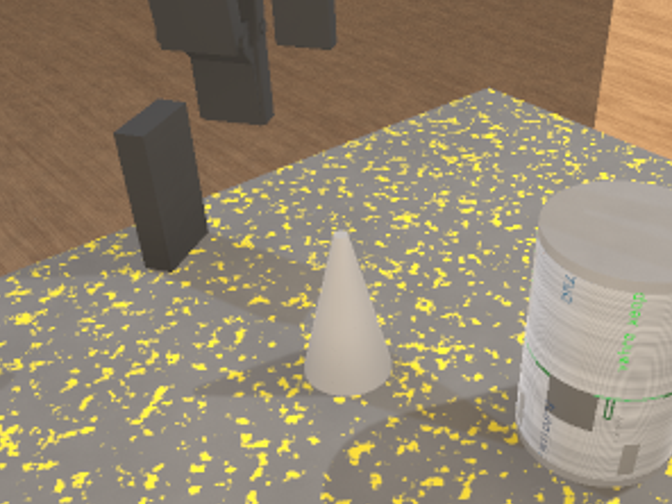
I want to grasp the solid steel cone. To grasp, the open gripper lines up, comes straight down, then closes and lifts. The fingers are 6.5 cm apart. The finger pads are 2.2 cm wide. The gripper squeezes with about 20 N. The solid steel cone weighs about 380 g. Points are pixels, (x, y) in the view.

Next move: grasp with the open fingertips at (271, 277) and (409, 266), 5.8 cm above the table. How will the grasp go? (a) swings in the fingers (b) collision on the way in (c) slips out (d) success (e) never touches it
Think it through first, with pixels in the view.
Way in: clear.
The fingers overlap it by 2.2 cm from their tips.
Width at the pads: 1.6 cm
Once gripped, the pads press on it about 15° from head-on.
Weight: about 380 g
Center of mass: (346, 330), 0.0 cm horizontally from the middle of where it's gripped
The pads can hold that.
Answer: d
